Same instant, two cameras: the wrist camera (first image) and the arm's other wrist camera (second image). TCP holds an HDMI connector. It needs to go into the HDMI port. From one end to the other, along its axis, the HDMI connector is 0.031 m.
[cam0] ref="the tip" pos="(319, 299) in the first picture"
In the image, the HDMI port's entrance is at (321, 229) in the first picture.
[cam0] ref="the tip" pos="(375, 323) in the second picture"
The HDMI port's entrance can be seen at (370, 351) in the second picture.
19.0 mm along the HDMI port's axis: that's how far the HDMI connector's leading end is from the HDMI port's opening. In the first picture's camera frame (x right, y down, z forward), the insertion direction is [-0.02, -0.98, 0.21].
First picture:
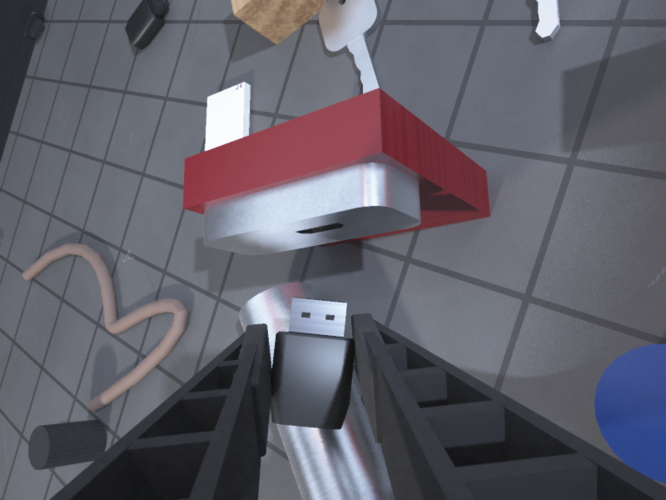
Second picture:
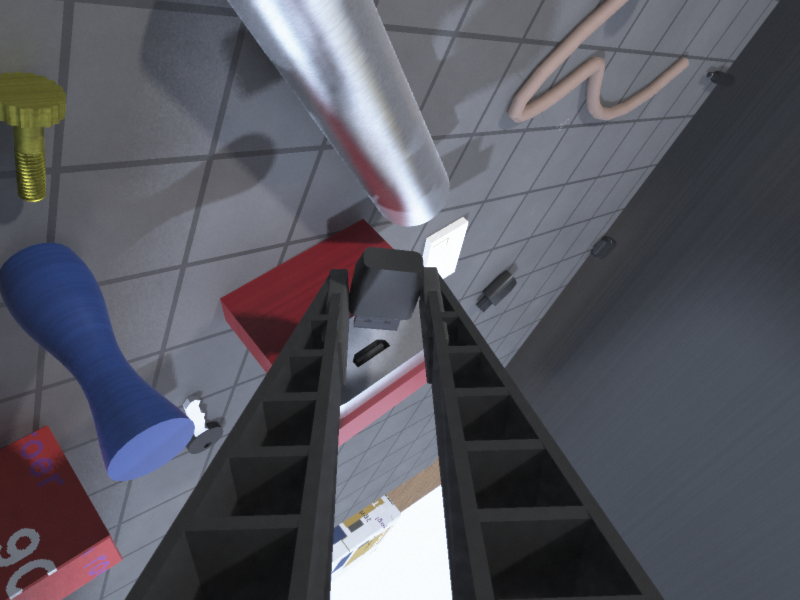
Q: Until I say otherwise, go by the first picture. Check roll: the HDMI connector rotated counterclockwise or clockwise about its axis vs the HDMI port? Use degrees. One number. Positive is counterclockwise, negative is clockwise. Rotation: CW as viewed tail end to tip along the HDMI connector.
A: -38
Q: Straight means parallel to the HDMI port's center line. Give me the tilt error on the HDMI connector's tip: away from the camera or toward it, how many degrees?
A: Toward the camera, 4°
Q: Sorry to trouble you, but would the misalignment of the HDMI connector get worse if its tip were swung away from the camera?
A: No
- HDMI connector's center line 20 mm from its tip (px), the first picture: (311, 378)
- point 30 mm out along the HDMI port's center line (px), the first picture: (323, 343)
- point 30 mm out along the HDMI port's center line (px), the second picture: (374, 303)
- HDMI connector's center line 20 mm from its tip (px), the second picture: (386, 284)
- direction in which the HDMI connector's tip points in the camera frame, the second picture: [-0.20, 0.61, 0.76]
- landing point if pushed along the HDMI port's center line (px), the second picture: (372, 352)
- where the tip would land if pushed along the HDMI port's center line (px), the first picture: (318, 228)
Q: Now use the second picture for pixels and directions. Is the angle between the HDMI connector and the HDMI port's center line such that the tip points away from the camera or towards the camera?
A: towards
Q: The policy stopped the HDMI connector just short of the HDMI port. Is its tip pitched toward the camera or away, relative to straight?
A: Its tip is pitched toward the camera.
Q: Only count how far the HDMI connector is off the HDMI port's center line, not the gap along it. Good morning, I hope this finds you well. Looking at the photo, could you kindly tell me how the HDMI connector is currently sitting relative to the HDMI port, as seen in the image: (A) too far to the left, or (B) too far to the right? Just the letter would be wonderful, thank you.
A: B
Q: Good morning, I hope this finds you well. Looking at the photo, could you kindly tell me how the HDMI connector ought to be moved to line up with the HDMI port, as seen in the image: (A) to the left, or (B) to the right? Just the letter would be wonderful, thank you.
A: A
